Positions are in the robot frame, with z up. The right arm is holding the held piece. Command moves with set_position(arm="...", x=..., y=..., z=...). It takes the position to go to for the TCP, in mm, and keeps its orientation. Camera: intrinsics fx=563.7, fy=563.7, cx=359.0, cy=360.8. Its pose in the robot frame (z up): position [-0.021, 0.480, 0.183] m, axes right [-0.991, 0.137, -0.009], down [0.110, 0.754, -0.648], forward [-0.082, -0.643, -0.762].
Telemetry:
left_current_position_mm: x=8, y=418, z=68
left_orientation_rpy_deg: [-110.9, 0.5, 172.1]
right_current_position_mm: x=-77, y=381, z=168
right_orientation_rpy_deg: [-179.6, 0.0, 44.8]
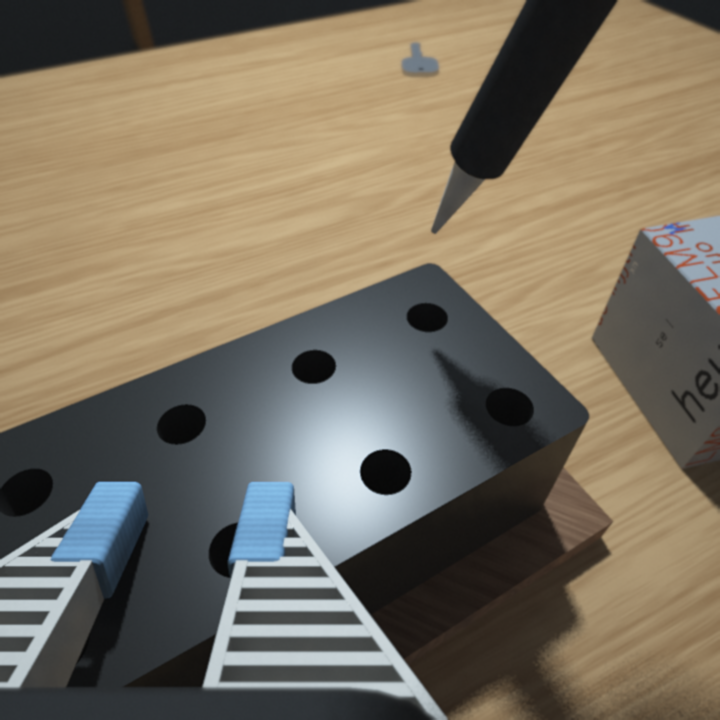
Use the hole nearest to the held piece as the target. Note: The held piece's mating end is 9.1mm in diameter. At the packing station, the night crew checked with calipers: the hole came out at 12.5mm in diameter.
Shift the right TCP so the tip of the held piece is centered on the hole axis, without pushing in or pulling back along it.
set_position(arm="right", x=-78, y=382, z=168)
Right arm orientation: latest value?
[-179.6, 0.0, 44.8]
